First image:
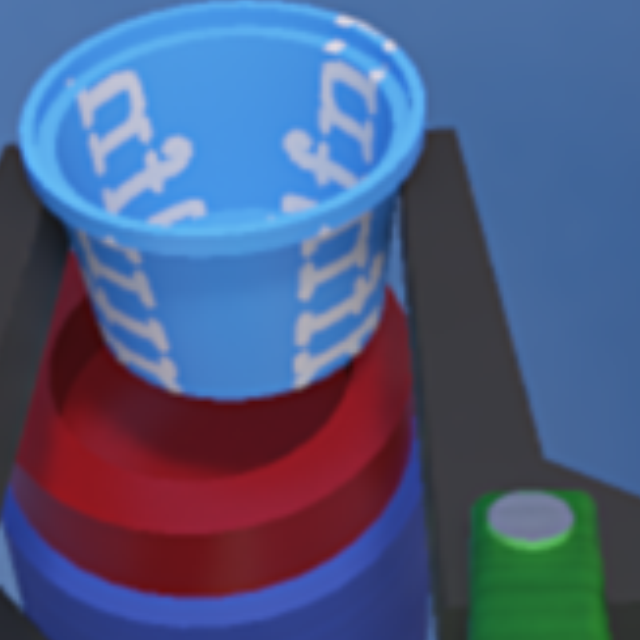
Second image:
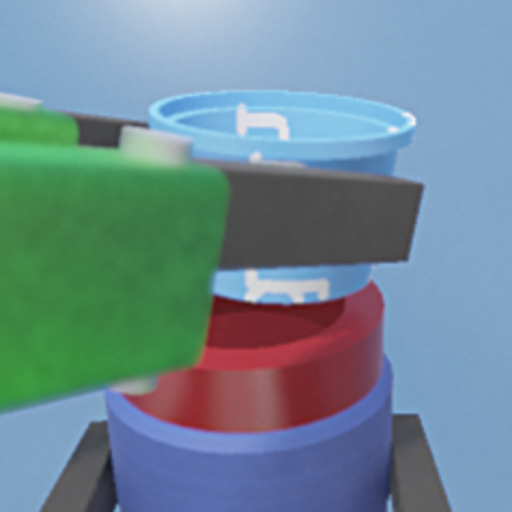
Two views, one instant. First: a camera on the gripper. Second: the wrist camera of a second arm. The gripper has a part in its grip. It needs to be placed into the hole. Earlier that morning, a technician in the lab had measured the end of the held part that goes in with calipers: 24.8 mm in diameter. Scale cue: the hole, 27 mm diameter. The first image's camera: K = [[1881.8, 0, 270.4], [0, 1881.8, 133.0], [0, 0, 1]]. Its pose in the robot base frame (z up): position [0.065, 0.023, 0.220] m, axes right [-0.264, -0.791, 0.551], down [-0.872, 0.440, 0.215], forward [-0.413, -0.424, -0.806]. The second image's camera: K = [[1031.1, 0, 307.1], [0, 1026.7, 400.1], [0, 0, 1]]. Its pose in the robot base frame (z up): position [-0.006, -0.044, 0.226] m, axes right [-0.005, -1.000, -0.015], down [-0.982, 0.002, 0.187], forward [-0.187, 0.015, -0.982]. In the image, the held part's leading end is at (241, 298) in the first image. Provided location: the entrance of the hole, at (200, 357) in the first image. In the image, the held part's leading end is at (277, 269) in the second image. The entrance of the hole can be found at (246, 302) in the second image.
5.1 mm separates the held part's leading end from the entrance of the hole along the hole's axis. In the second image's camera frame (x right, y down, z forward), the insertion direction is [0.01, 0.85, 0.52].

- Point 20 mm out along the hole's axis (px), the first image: (181, 194)
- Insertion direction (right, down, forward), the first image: [0.05, 0.74, 0.67]
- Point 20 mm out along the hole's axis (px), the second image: (239, 158)
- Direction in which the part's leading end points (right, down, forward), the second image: [-0.05, 0.90, 0.44]
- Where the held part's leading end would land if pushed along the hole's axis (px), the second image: (278, 304)
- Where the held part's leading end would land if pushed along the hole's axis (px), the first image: (245, 337)
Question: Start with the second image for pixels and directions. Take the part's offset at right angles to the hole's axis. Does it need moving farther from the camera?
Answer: Yes.
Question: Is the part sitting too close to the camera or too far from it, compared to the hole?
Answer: Too close
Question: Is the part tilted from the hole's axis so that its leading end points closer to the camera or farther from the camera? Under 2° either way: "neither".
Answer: Closer
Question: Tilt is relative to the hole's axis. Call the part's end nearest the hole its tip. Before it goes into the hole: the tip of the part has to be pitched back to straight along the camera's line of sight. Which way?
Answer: Away from the lens
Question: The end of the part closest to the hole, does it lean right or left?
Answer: It leans left.
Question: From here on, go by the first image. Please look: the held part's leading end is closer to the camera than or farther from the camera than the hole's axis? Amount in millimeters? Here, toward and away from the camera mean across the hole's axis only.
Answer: Farther, 1.8 mm
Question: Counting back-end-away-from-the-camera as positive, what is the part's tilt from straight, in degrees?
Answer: 6.3 degrees
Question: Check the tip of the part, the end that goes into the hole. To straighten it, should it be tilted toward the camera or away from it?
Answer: Away from it
